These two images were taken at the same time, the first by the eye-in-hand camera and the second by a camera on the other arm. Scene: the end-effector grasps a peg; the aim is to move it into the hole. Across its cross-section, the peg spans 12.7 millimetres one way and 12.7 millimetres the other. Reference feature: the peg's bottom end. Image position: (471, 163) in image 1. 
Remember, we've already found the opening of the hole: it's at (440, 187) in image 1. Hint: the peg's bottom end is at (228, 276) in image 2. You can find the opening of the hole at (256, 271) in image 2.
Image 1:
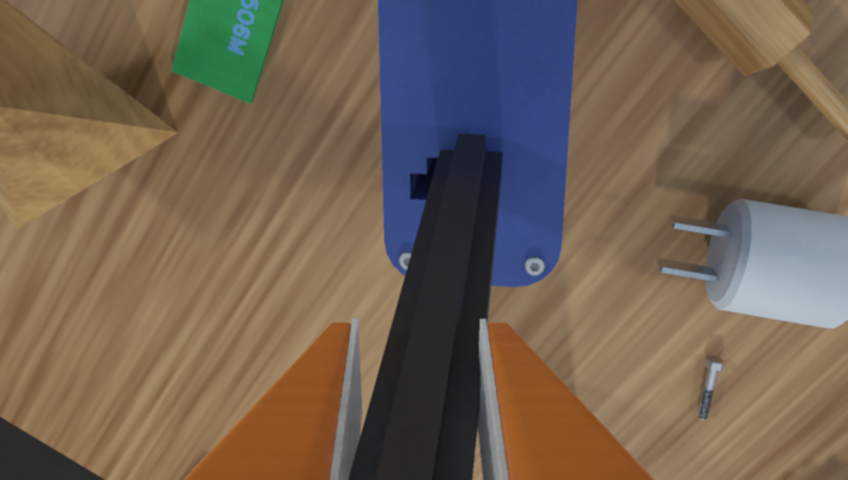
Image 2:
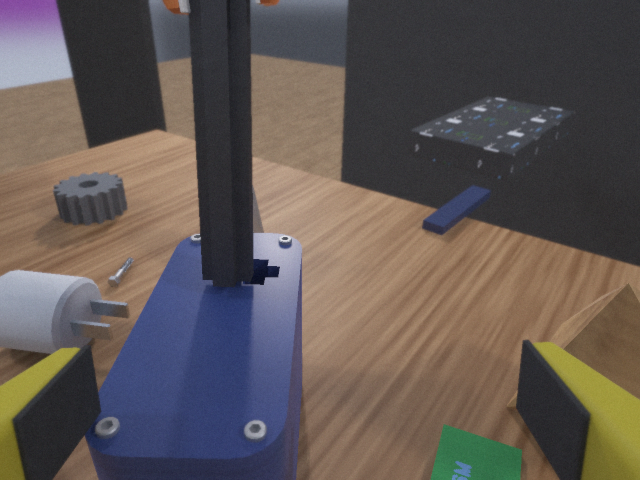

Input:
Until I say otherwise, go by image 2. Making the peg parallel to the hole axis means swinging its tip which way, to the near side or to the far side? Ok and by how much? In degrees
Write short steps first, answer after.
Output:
If it were straight, the peg would be seen about 56° from end-on
It's seen about 65° from end-on
Its back end leans 65 - 56 = 9° to the far side, so its tip points to the near side
=> Far side, 9°

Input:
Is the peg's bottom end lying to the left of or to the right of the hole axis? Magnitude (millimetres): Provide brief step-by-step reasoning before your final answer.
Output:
Tip at (228, 276), hole at (256, 271)
Gap along the axis ≈ 2.3 mm
Pushed straight in, it lands at (229, 283)
Its miss has a component of 27.8 px left
Scale that way ≈ 3.65 px/mm
Offset = 27.8 / 3.65 = 7.6 mm
=> Left, 7.6 mm

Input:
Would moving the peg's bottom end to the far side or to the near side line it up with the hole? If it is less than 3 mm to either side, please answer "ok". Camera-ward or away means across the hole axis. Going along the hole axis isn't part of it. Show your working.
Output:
Image 2: tip at (228, 276), hole at (256, 271)
Image 1: tip at (471, 163), hole at (440, 187)
Let g be the gap along the axis, d the offset away from image 2's camera, and s the offset to the right in image 2
s ≈ -7.6 mm
In image 2 it looks -0.8 mm out along the axis: 0.84 g + 0.55 d + 0.02 s = -0.8
In image 1 it looks -6.7 mm out along the axis: 0.31 g + 0.84 d + 0.44 s = -6.7
Solving: g = 2.4 mm, d = -4.9 mm
=> Far side

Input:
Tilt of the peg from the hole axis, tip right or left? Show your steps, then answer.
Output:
Tip at (228, 276)
50 mm back along its center line: (222, 82)
If it were straight, that would be at (211, 87)
The difference has a component of 10.2 px right
At about 4.48 px/mm, that's 10.2 / 4.48 = 2.3 mm
Its back end leans asin(2.3 / 50) = 3° that way, so its tip points left
=> Left
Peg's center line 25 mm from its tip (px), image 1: (460, 221)
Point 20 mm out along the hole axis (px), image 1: (430, 219)
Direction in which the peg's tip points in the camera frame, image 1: [0.13, -0.50, 0.86]
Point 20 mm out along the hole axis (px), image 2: (252, 207)
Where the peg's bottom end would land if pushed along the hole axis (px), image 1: (471, 160)

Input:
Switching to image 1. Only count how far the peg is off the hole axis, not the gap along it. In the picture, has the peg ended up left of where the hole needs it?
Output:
No

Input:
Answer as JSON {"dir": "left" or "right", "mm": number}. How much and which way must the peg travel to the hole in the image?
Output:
{"dir": "left", "mm": 4.9}
